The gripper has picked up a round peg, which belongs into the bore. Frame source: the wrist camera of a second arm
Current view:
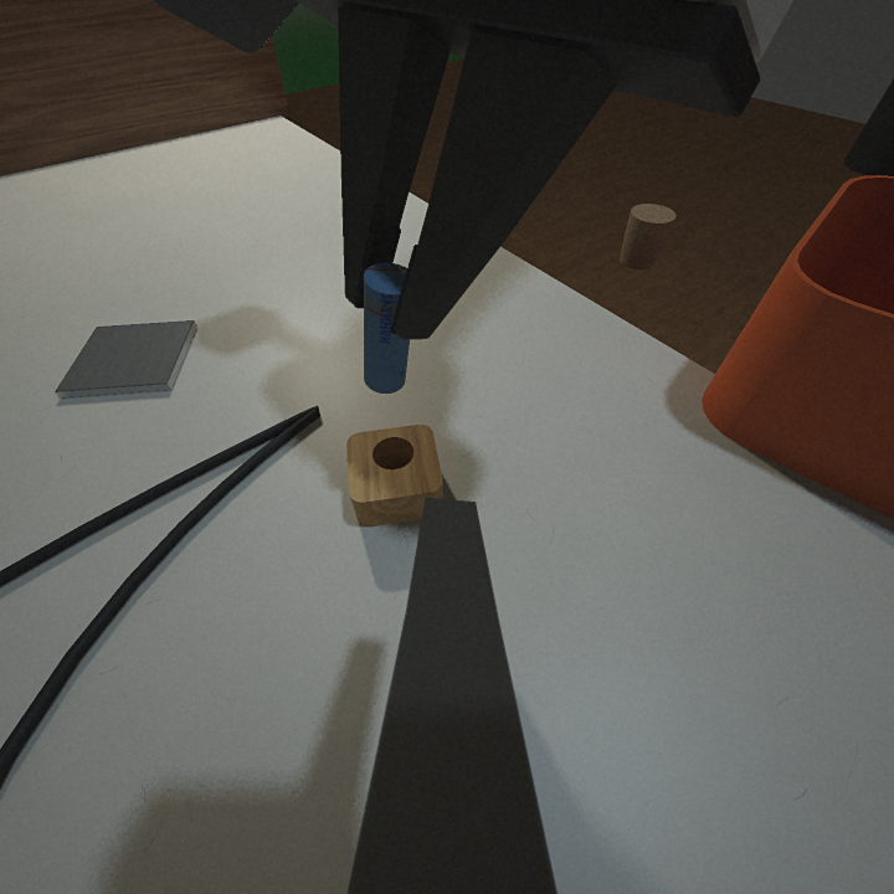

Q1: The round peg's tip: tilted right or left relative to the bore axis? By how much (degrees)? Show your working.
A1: Tip at (384, 378)
30 mm back along its center line: (388, 304)
If it were straight, that would be at (372, 299)
The difference has a component of 15.5 px right
At about 3.53 px/mm, that's 15.5 / 3.53 = 4.4 mm
Its back end leans asin(4.4 / 30) = 8° that way, so its tip points left
=> 8 degrees left
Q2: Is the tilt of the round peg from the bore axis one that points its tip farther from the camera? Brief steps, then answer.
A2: If it were straight, the round peg would be seen about 48° from end-on
It's seen about 44° from end-on
Its back end leans 48 - 44 = 4° closer to the camera, so its tip points farther from the camera
=> Yes
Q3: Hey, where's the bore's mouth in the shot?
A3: (393, 452)
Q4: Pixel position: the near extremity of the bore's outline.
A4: (395, 469)
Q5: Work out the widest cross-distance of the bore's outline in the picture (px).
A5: 42
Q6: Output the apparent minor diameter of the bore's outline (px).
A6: 32
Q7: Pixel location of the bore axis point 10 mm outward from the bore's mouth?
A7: (390, 437)
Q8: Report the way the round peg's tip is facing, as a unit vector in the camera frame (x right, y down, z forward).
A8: [-0.14, 0.56, 0.81]
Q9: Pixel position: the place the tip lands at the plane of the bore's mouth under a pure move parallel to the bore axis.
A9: (396, 452)
